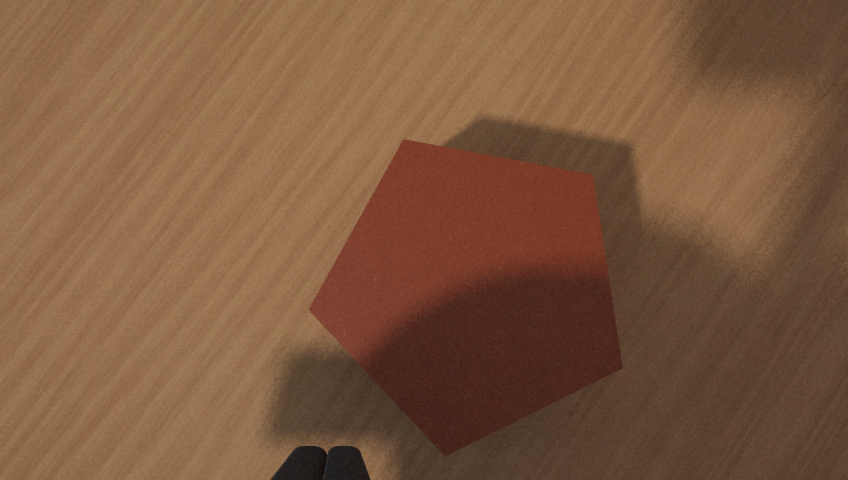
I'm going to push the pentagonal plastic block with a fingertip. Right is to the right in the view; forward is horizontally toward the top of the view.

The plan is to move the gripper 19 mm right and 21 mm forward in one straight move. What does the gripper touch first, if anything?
The pentagonal plastic block

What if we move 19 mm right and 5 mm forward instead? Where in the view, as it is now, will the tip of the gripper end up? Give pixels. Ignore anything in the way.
[440, 436]
